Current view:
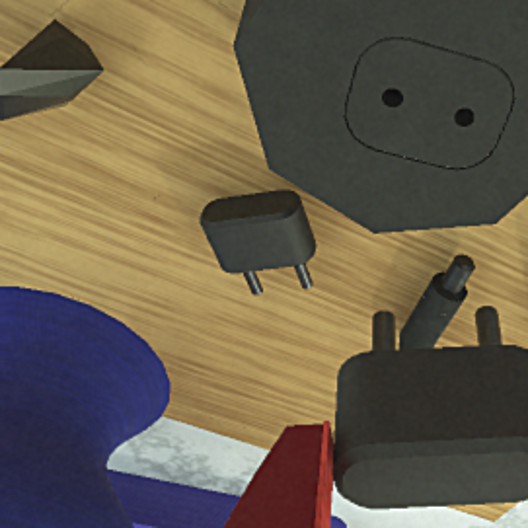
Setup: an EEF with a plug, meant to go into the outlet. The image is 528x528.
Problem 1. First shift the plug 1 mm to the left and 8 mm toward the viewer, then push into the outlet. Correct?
Not yet. That move goes the wrong way. Swing the plug's back end 2 deg to the left and 5 deg away from the viewer, pivoting on its tip. Roll it 18 deg clockwise, as seen from its back end. Move the plug 1 mm to the left and 8 mm away from the viewer. Then guide it straight in.
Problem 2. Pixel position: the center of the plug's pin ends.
[435, 315]
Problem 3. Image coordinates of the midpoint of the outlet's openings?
[428, 107]
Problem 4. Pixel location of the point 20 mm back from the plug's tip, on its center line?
[440, 392]
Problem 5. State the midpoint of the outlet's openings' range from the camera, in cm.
22.6 cm
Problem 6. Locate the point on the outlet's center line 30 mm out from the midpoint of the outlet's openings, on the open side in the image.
[429, 181]
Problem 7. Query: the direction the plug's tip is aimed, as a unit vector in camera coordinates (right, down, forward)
[-0.05, -0.71, 0.70]
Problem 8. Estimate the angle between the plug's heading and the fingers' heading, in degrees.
5
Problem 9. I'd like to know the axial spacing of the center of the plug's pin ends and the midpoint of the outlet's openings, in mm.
81
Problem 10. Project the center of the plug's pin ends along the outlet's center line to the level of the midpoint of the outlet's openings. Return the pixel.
[431, 80]
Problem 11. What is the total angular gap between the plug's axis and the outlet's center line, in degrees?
5
